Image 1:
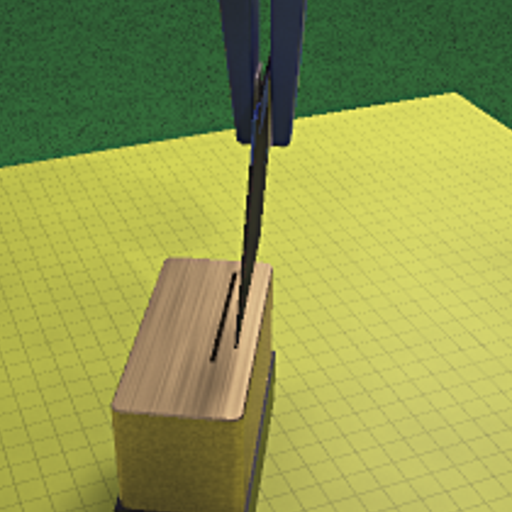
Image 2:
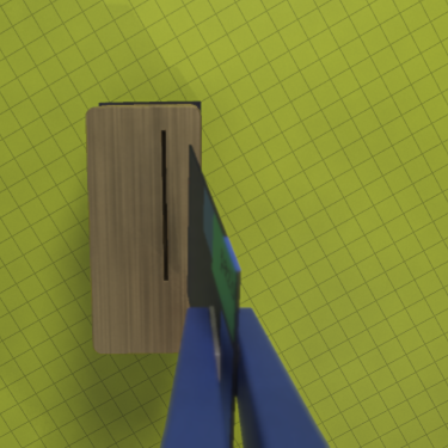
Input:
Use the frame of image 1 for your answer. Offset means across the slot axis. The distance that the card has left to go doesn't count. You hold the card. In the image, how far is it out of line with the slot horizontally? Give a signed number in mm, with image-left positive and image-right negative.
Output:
-8 mm
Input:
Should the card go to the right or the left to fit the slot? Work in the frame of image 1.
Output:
It should go to the left.
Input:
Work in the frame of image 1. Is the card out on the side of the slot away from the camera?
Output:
No
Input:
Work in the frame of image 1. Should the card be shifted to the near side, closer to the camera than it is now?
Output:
No
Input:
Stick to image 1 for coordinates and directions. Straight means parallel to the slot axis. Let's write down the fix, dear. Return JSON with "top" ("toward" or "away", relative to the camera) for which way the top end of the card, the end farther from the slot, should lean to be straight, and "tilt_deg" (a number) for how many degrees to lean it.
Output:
{"top": "away", "tilt_deg": 11}
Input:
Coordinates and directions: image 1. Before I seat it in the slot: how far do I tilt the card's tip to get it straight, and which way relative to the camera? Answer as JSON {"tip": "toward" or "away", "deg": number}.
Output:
{"tip": "toward", "deg": 11}
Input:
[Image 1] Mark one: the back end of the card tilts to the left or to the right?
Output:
right
